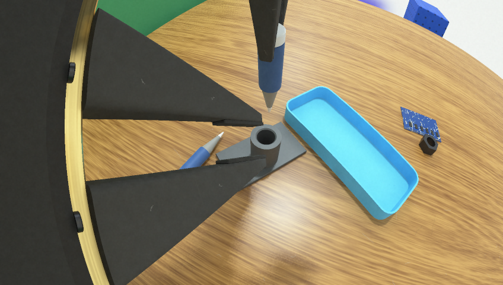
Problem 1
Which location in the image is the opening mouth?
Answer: (266, 136)

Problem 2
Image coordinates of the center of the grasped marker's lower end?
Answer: (269, 111)

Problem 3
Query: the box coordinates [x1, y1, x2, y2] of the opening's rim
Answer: [256, 128, 275, 143]

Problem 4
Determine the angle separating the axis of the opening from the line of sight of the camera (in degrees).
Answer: 37

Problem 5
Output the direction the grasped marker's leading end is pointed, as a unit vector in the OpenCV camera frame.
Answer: [0.05, 0.43, 0.90]

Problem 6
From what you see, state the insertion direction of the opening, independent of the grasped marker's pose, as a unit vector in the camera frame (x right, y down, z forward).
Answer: [0.00, 0.57, 0.82]

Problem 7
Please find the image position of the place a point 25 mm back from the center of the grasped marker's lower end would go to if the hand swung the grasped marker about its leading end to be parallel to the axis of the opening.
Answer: (270, 92)

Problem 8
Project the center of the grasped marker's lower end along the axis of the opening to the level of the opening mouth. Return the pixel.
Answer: (266, 143)

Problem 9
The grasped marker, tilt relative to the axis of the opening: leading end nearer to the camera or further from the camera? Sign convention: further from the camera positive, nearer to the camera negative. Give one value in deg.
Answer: 10

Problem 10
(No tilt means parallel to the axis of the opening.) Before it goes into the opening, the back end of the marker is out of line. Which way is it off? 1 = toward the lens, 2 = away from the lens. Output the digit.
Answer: 1

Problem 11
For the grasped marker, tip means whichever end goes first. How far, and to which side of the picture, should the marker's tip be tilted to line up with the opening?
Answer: 2° to the left

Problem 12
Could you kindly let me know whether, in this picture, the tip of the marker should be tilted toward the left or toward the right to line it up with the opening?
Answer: The tip should be tilted toward the left.

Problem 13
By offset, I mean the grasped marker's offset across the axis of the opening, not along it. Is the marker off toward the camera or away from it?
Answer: toward

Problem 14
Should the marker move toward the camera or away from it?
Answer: away
